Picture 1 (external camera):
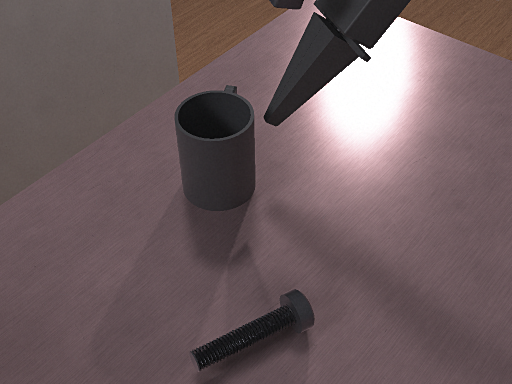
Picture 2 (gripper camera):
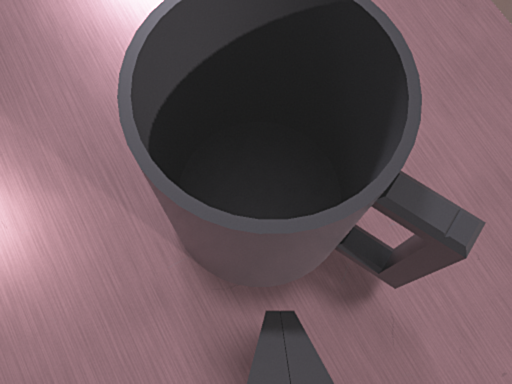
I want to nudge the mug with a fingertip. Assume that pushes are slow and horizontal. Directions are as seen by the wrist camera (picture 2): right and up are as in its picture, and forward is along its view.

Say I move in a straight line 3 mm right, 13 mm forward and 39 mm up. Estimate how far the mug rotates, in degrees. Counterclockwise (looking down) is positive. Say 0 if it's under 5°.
0

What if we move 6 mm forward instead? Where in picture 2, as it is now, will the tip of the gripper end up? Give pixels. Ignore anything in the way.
(277, 325)

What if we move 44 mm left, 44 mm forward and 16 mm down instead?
(156, 341)
